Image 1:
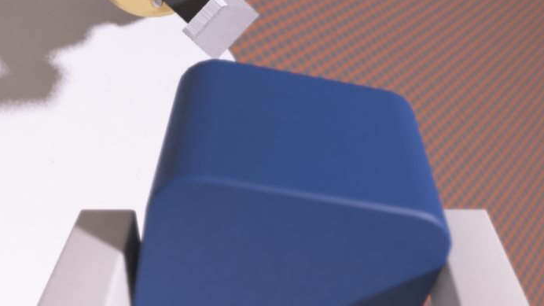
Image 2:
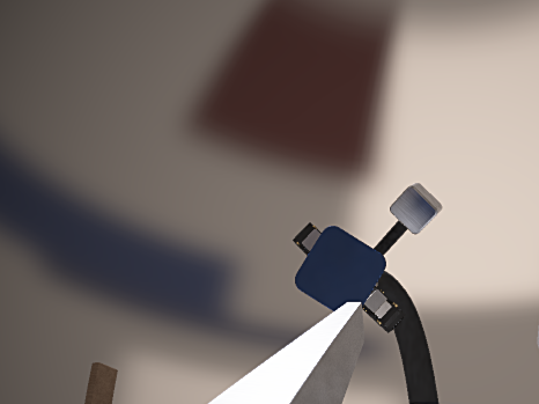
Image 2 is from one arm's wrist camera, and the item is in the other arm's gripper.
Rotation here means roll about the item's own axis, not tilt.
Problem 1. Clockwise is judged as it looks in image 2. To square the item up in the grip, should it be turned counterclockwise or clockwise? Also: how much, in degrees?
clockwise, 12.2 deg
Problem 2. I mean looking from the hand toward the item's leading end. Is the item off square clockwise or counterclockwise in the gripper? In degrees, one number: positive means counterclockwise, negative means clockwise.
-12.2
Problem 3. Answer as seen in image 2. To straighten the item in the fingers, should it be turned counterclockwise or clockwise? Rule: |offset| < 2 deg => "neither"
clockwise
